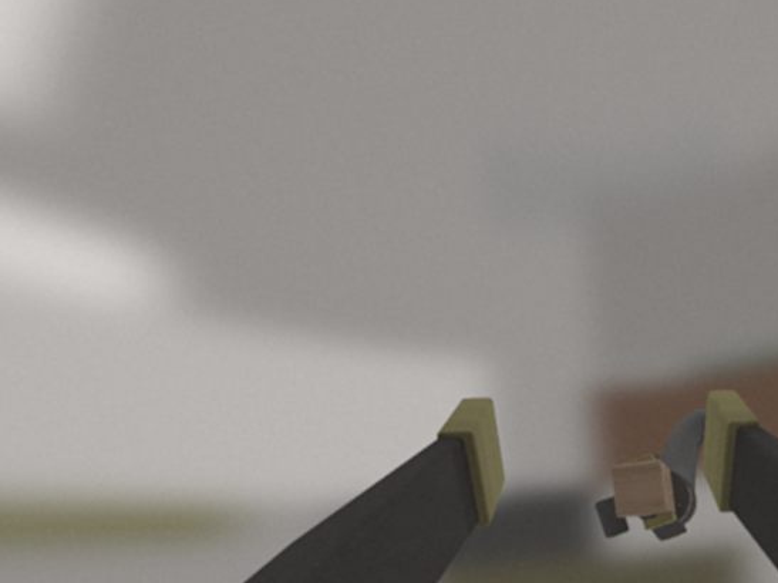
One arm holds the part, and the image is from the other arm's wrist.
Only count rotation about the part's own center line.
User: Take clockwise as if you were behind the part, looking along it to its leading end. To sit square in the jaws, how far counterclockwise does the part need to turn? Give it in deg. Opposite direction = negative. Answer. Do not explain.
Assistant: -12
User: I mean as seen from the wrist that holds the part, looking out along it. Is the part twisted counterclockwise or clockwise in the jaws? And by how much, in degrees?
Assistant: Counterclockwise, 12 degrees
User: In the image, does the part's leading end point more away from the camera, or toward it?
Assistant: Toward
